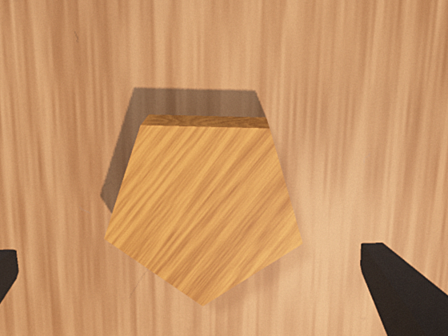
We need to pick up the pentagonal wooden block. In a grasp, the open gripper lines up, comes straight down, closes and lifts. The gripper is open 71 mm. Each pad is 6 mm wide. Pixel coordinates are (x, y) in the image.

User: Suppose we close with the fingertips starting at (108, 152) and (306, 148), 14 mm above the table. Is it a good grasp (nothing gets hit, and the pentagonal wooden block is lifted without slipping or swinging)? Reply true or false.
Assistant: true
